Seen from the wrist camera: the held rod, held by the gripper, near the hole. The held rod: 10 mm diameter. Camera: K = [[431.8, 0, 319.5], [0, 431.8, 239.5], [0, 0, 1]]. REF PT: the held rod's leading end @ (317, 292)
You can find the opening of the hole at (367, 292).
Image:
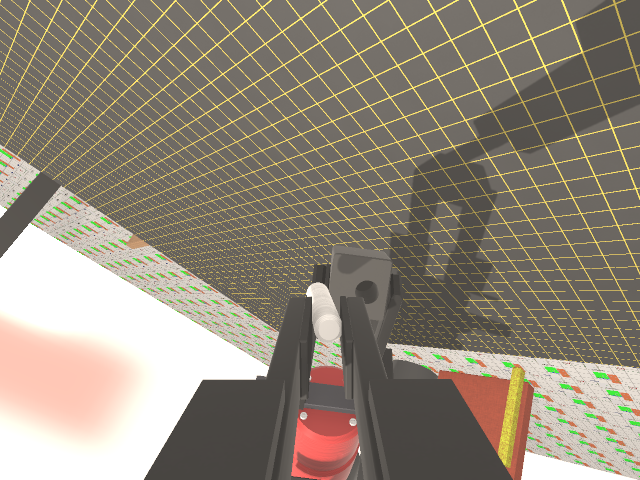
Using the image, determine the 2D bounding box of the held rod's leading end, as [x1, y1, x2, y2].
[309, 284, 325, 300]
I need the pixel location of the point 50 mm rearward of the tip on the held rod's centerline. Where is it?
(328, 327)
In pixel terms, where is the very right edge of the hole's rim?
(379, 292)
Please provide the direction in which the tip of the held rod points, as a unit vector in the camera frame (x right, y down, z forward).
[-0.08, -0.12, 0.99]
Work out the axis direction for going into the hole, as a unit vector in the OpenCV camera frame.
[0.01, -0.13, 0.99]
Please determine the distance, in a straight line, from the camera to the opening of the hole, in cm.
21.3 cm
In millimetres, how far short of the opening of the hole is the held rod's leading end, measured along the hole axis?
12.3 mm
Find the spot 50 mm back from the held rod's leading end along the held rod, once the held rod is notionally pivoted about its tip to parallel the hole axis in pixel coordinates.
(315, 328)
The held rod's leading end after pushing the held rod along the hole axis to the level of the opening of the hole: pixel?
(317, 286)
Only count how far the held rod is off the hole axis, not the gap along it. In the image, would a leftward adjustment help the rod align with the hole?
No
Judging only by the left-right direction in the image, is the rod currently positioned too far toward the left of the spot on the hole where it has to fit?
Yes
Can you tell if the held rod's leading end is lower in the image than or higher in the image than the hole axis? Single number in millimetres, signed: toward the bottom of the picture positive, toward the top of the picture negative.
-2.9
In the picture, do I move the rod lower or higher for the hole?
Move it lower in the picture.
